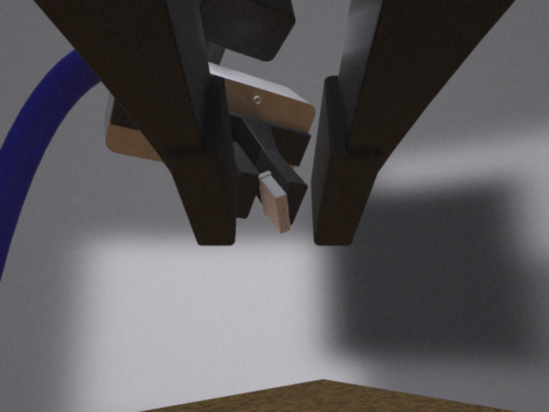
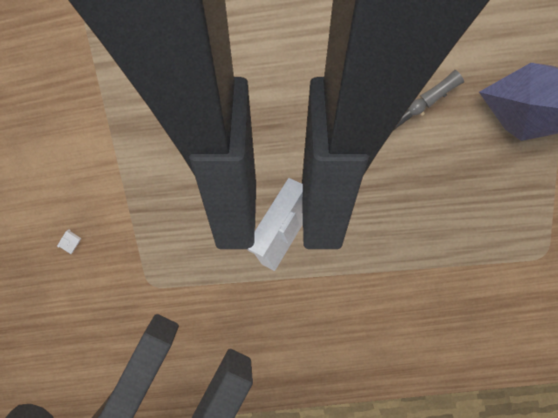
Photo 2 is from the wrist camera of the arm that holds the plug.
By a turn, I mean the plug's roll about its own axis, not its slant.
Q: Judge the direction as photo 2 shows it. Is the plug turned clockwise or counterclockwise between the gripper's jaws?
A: clockwise
